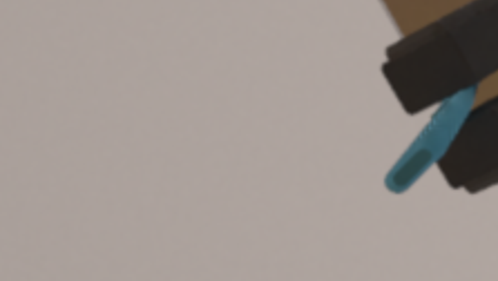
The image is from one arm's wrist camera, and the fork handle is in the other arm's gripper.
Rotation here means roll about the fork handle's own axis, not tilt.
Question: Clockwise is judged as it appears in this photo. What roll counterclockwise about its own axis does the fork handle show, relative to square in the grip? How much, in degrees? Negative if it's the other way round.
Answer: 17
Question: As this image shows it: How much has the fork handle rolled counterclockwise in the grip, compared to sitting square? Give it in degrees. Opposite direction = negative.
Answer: 17
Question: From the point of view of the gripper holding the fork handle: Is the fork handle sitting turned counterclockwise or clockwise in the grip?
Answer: clockwise
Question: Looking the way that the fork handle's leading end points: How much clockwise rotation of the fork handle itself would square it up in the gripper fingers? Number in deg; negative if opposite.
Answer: -17
